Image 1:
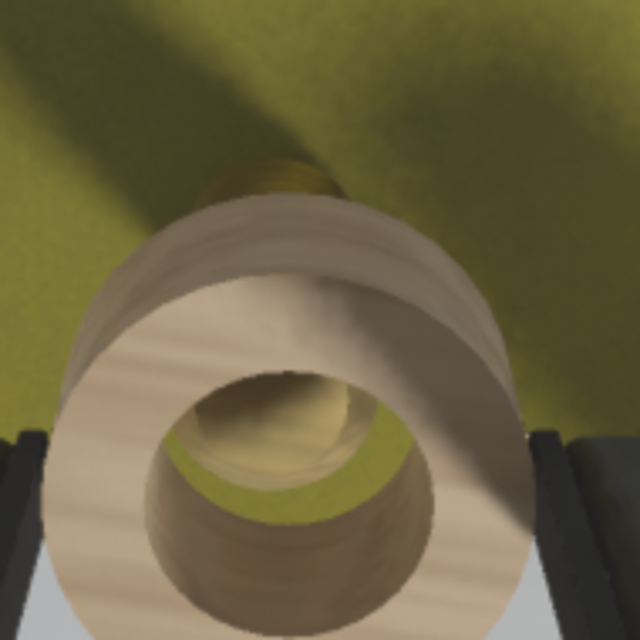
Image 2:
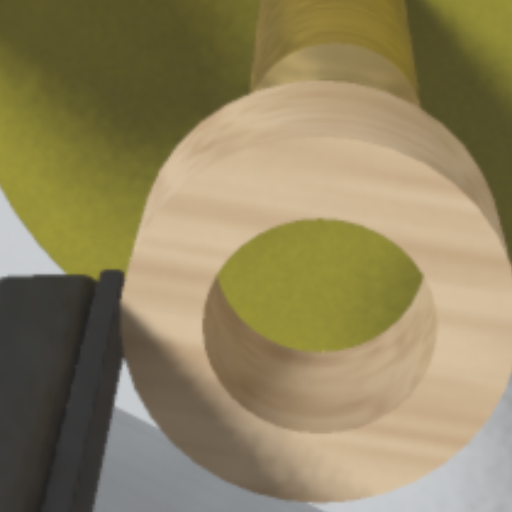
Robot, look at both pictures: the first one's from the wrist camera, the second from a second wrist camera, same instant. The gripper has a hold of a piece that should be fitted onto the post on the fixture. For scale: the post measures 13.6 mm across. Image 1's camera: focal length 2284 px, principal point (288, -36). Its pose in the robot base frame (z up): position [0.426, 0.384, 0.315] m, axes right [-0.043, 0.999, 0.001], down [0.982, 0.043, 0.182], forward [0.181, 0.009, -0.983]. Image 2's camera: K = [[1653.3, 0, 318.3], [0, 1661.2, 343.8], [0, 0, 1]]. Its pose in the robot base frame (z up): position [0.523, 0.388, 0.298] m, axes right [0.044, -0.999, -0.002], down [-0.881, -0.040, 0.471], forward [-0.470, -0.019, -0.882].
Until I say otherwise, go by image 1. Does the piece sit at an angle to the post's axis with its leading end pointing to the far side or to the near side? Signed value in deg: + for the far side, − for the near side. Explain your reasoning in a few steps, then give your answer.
Leading end at (288, 403)
10 mm back along its center line: (288, 484)
If it were straight, that would be at (288, 474)
The difference has a component of 9.8 px to the far side
At about 17.97 px/mm, that's 9.8 / 17.97 = 0.5 mm
Its rear end leans asin(0.5 / 10) = 3° that way, so its leading end points to the near side
=> -3

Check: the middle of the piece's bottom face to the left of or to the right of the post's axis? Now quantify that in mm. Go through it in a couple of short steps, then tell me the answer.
Leading end at (288, 403), post at (271, 400)
Gap along the axis ≈ 11.6 mm
Pushed straight on, it lands at (288, 334)
Its miss has a component of 16.4 px right
Scale that way ≈ 16.16 px/mm
Offset = 16.4 / 16.16 = 1.0 mm
=> right, 1.0 mm

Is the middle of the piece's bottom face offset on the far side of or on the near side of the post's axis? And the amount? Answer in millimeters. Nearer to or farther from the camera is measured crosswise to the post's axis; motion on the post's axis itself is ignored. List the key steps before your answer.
Image 1: leading end at (288, 403), post at (271, 400)
Image 2: leading end at (320, 255), post at (334, 138)
Let g be the gap along the axis, d the offset away from image 1's camera, and s the offset to the right in image 1
s ≈ 1.0 mm
In image 1 it looks 0.2 mm out along the axis: 0.36 g + 0.93 d - 0.01 s = 0.2
In image 2 it looks 8.1 mm out along the axis: 0.36 g - 0.93 d - 0.03 s = 8.1
Solving: g = 11.6 mm, d = -4.3 mm
=> near side, 4.3 mm

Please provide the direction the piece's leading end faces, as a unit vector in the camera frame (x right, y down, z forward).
[0.00, -0.23, 0.97]

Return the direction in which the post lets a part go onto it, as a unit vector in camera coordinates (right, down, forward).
[0.00, -0.18, 0.98]

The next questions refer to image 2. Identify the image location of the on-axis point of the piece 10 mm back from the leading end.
(320, 313)

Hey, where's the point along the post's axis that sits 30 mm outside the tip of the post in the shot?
(337, 321)

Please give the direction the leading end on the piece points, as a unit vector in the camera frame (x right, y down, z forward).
[0.00, -0.42, 0.91]

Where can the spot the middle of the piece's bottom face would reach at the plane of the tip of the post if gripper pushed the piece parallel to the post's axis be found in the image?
(320, 191)

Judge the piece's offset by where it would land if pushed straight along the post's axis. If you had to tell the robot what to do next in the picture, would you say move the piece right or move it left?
I'd say move it right.

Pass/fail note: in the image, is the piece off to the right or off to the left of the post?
Off to the left
